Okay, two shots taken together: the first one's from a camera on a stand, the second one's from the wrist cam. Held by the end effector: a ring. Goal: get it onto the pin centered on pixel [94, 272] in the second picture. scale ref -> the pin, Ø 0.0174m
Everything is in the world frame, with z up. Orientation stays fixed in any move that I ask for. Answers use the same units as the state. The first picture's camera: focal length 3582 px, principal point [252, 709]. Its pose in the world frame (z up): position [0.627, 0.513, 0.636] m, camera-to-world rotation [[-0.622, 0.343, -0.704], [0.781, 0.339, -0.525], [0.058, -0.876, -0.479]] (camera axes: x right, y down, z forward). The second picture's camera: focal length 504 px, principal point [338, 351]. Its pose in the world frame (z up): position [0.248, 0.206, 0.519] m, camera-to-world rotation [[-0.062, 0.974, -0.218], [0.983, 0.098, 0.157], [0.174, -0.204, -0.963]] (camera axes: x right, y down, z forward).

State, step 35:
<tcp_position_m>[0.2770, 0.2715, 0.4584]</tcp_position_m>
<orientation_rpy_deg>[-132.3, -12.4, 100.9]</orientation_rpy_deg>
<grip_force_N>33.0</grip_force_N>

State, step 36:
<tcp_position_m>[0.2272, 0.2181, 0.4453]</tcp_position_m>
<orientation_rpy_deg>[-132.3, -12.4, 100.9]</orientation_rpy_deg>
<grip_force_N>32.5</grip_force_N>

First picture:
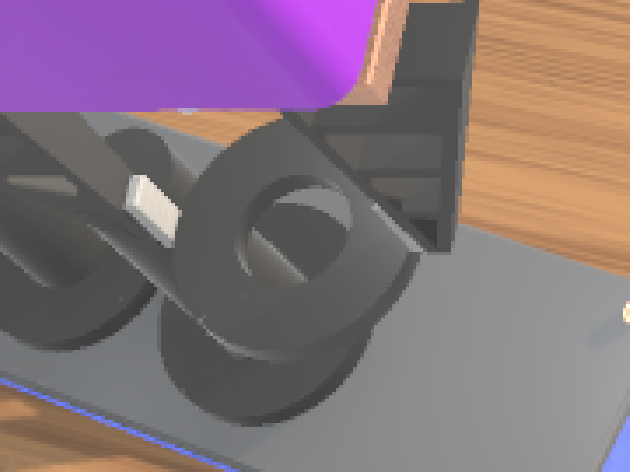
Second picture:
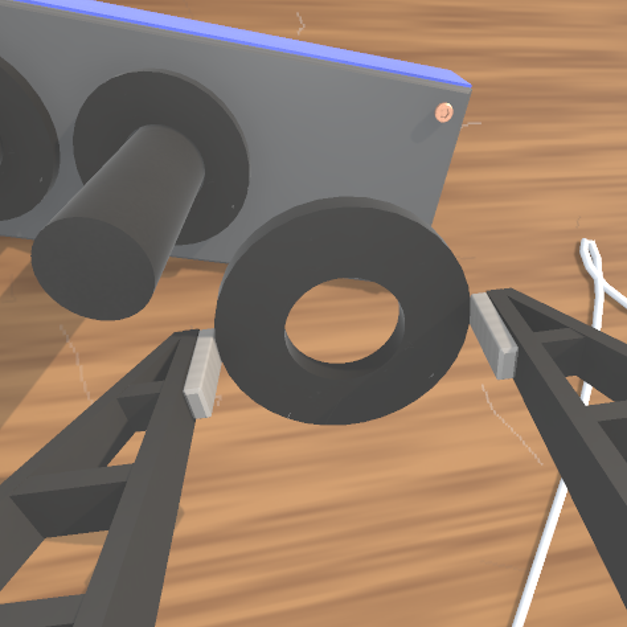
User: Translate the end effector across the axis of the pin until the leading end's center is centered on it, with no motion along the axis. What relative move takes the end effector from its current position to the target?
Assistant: [-0.0007, -0.0377, 0.0008]

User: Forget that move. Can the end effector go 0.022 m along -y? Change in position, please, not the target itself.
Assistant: [0.0000, -0.0220, 0.0000]
